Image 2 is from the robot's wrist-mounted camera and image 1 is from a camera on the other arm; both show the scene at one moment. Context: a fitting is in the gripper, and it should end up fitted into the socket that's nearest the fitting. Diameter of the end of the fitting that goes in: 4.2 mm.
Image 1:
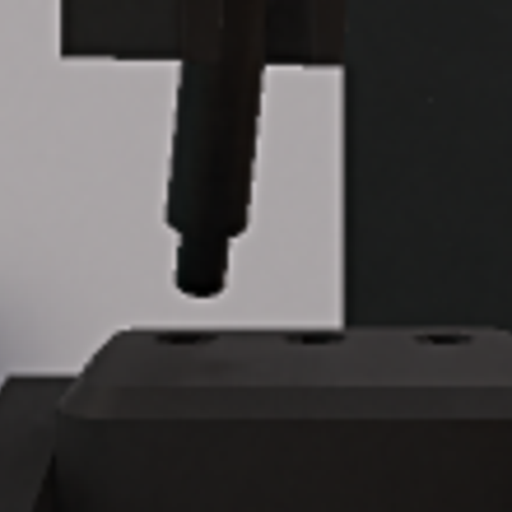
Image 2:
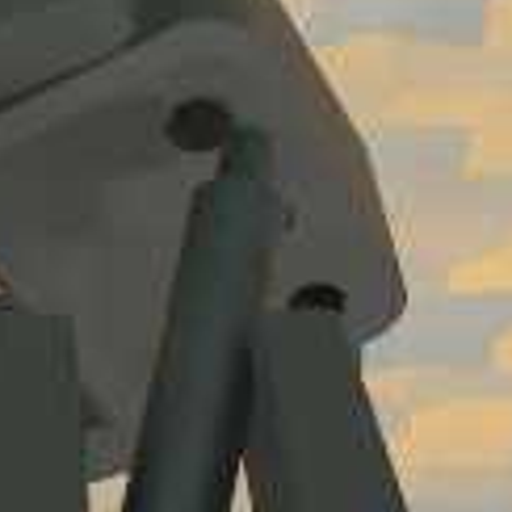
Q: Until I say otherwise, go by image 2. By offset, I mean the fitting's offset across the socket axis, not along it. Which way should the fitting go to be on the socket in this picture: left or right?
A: left

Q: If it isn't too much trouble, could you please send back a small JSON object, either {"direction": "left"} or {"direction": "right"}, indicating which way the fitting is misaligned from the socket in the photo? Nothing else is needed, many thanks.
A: {"direction": "right"}

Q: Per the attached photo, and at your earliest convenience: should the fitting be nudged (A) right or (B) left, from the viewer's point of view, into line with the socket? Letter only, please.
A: B

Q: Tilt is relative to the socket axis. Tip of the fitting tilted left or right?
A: Right

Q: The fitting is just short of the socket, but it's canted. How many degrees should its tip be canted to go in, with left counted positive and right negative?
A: +17°

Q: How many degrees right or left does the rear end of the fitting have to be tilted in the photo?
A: 17° right.

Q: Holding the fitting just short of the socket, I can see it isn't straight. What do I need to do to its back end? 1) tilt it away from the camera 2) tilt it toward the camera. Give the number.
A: 2

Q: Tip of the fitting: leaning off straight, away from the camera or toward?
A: Toward
